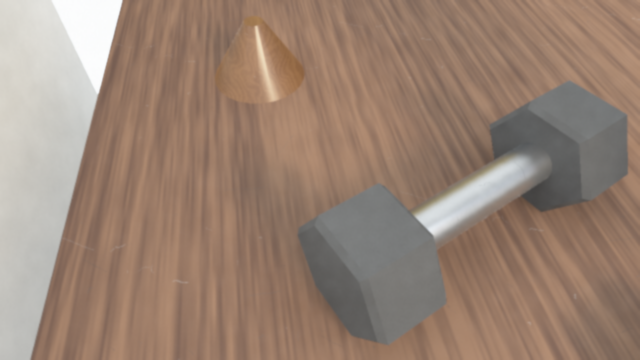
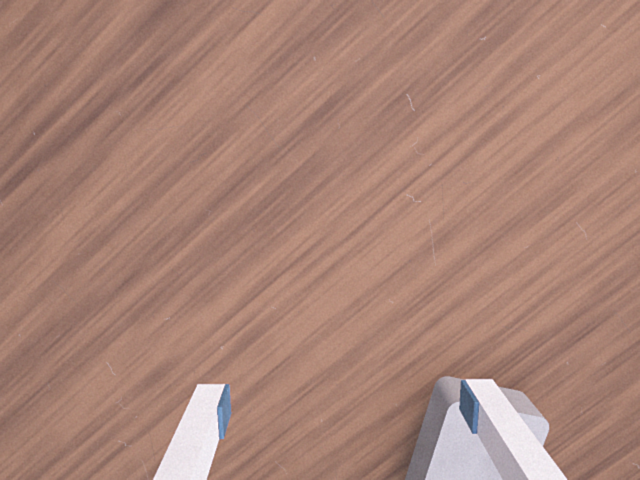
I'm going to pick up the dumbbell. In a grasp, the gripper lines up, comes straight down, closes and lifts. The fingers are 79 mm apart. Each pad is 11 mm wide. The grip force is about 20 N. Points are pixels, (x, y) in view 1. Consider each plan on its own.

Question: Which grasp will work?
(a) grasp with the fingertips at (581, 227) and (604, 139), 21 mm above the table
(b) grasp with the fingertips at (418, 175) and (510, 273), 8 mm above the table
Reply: (b)
